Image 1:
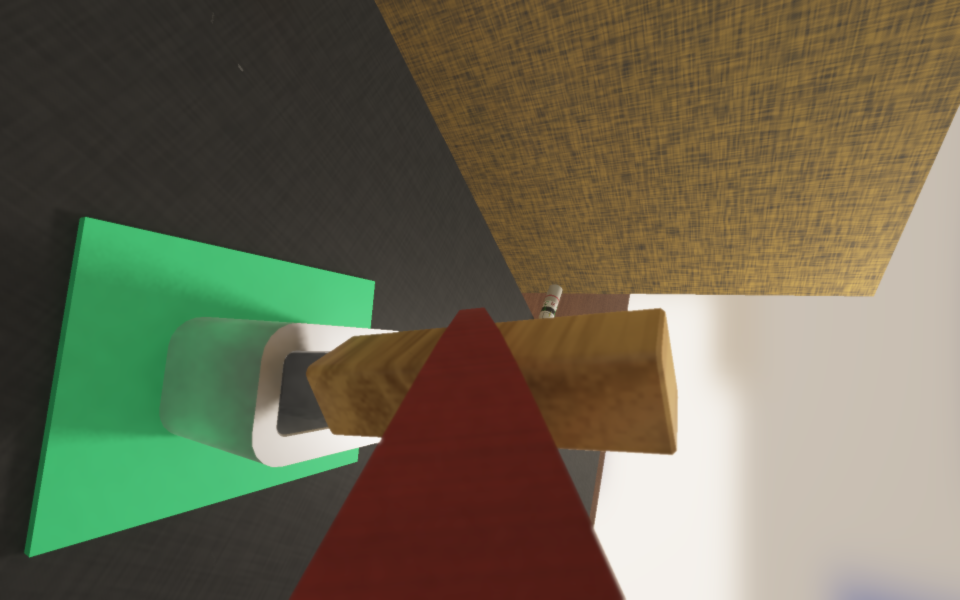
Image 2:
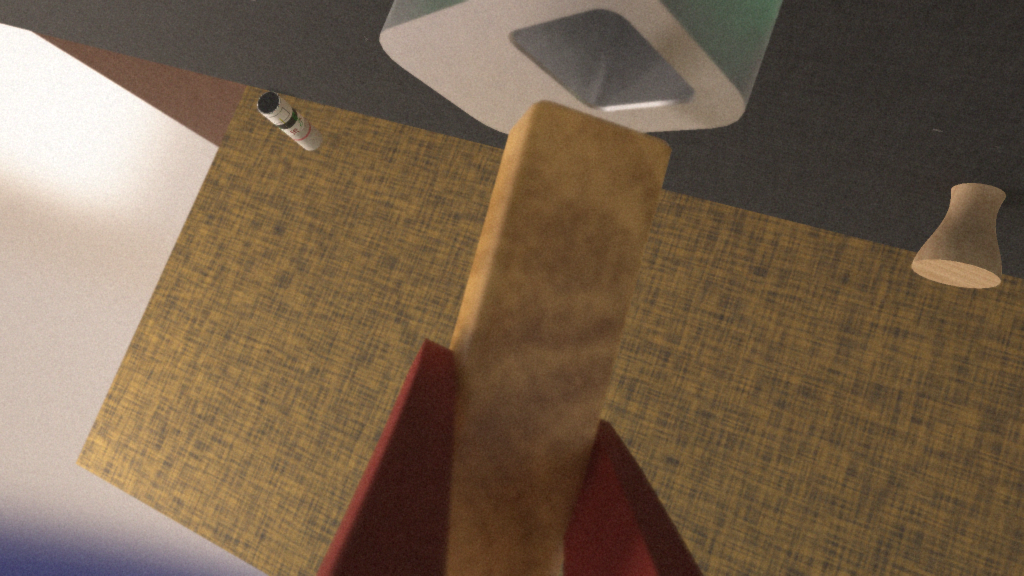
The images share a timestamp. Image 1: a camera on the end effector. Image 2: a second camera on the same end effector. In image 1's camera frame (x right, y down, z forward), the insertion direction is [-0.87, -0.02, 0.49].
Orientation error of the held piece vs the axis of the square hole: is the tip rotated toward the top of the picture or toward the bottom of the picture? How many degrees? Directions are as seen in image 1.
7.1 deg down
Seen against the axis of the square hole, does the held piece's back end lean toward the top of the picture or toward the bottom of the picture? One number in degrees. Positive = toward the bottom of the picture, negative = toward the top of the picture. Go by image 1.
-7.1
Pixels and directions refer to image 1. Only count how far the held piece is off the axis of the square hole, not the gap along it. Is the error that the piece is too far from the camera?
Yes
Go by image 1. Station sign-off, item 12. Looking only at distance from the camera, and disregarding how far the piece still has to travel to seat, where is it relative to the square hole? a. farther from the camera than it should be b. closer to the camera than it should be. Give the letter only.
a
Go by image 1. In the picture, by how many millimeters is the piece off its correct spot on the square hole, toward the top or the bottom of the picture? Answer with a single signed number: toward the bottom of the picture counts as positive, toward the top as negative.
-3.5 mm
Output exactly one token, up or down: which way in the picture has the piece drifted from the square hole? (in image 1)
up
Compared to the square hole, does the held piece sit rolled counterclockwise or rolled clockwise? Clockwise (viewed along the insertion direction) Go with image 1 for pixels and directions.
counterclockwise
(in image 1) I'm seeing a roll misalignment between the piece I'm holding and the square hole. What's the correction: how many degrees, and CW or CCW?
28.9° CW
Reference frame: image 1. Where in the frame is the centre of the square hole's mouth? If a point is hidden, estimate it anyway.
(315, 391)
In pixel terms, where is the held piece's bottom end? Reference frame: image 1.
(344, 383)
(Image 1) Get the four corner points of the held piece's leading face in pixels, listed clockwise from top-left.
(304, 370), (354, 336), (377, 393), (332, 434)
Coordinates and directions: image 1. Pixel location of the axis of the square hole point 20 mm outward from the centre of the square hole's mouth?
(365, 400)
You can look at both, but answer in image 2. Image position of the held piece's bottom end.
(586, 136)
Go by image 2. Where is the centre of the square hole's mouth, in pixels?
(600, 67)
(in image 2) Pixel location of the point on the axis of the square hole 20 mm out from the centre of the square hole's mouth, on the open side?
(556, 184)
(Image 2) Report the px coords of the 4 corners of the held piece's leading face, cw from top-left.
(541, 97), (671, 142), (621, 166), (513, 130)
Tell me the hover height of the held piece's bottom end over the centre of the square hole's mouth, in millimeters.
10.0
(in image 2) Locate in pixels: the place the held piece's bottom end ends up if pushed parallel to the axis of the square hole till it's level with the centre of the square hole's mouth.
(607, 80)
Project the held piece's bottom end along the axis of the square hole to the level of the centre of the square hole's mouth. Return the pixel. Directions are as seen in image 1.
(320, 379)
